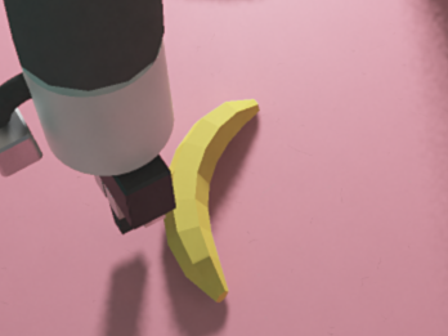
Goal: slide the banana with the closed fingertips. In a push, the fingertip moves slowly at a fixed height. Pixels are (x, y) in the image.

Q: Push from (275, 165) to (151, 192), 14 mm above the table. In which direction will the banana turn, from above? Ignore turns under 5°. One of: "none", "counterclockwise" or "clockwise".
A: counterclockwise
